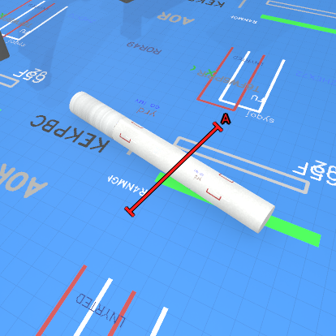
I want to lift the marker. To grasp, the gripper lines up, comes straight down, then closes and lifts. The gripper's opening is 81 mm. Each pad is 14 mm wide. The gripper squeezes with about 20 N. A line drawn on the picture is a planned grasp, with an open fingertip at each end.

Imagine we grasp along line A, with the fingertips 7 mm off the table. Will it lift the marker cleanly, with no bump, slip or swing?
Yes.
